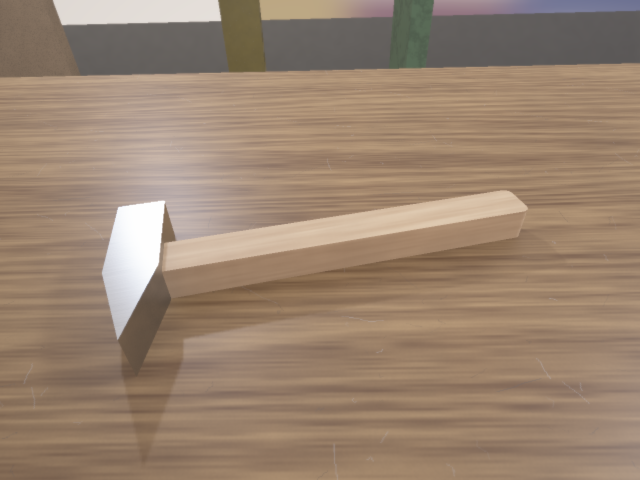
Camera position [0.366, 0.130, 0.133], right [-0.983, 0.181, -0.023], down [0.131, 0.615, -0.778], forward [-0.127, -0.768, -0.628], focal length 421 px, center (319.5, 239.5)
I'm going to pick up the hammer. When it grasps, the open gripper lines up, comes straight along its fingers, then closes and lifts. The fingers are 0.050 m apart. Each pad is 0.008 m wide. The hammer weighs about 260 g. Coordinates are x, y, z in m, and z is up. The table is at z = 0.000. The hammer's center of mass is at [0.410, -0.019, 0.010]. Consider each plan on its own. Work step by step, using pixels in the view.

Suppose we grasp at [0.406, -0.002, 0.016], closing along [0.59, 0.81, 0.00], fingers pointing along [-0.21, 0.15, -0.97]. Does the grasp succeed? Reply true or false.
Open fingertips: [125, 320] and [209, 241]
Their height above the table: 0.016 m
Way in: a finger hits the hammer at [110, 307].
Answer: false

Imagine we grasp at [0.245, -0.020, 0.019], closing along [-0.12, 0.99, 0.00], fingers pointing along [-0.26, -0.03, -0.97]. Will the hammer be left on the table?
Open fingertips: [485, 175] and [553, 230]
Their height above the table: 0.019 m
Way in: clear.
Between the pads: nothing. They close 0.002 m short of it.
Answer: Yes

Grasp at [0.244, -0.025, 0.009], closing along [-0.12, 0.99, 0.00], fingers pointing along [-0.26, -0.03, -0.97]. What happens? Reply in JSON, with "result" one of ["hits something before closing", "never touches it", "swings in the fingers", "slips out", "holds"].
Open fingertips: [477, 187] and [540, 241]
Their height above the table: 0.009 m
Way in: clear.
The fingers overlap it by 0.009 m from their tips.
Width at the pads: 0.019 m
Once gripped, the pads press on it head-on.
Weight: about 260 g
Center of mass: [168, 262]
That's more twist than the pads can resist.
Answer: {"result": "swings in the fingers"}
